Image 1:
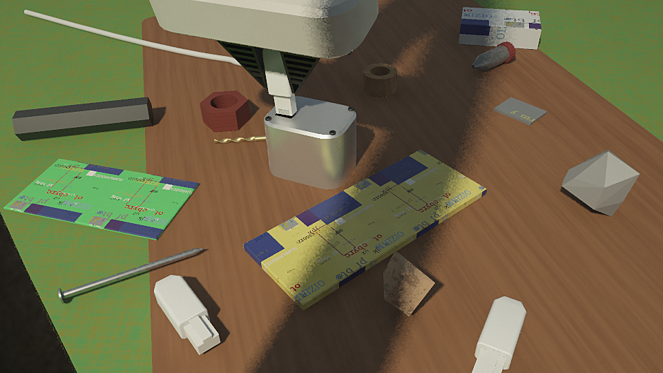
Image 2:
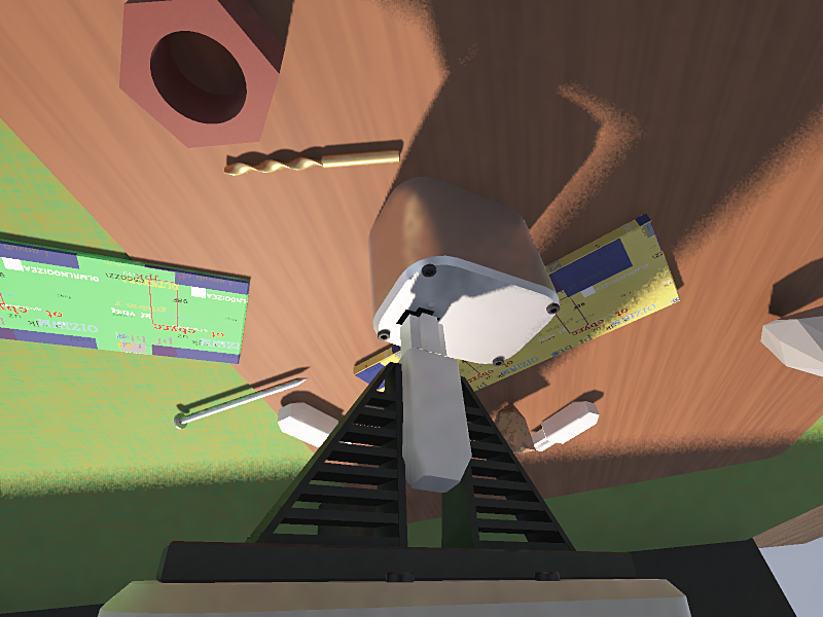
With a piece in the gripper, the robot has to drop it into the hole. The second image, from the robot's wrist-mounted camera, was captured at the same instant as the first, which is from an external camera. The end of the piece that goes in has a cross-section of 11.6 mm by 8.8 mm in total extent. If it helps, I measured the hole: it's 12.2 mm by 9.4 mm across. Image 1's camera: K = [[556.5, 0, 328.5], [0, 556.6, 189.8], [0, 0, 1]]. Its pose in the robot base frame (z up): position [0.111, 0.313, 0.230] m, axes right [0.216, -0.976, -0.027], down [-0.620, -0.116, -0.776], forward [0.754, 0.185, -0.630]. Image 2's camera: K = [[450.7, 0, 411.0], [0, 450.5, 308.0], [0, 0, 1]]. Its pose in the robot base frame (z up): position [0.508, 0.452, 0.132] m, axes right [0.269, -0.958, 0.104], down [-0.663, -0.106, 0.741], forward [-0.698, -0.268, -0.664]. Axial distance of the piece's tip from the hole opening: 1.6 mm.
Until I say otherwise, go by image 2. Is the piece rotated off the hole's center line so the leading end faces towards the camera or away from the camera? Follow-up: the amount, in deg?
Away, 2 degrees
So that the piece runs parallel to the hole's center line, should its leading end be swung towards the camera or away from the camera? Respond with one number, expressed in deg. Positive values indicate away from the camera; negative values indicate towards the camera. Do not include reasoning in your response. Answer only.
-2
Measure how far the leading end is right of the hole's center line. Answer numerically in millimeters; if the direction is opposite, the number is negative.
1
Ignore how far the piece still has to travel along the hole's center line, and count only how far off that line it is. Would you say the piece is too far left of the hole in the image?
No
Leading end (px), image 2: (421,325)
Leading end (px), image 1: (286,112)
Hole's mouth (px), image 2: (418,320)
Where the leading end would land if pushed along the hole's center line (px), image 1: (286,114)
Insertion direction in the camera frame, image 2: [-0.10, -0.74, 0.66]
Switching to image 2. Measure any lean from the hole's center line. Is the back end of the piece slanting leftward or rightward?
It slants leftward.
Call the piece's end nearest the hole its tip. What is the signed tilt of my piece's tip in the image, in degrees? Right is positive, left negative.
3°
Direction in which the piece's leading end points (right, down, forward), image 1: [0.08, 0.79, 0.61]
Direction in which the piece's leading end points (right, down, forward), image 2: [-0.05, -0.72, 0.69]
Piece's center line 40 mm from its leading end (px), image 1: (278,54)
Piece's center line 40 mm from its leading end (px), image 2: (431,446)
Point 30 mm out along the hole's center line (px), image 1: (281,72)
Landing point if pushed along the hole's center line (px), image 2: (420,321)
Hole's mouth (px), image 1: (285,114)
